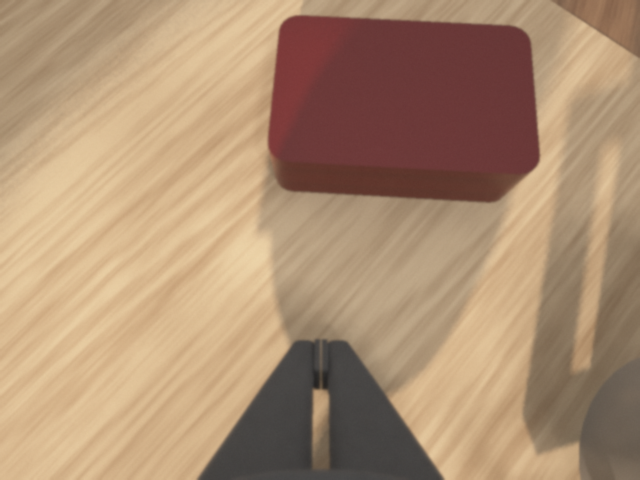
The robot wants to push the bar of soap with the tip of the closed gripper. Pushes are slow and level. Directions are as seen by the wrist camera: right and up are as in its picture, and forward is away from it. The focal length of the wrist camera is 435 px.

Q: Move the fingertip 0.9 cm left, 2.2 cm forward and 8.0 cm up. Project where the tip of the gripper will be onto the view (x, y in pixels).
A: (297, 126)

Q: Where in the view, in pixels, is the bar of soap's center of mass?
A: (397, 111)

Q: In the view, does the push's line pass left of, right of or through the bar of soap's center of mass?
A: Left of it

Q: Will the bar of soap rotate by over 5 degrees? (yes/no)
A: yes
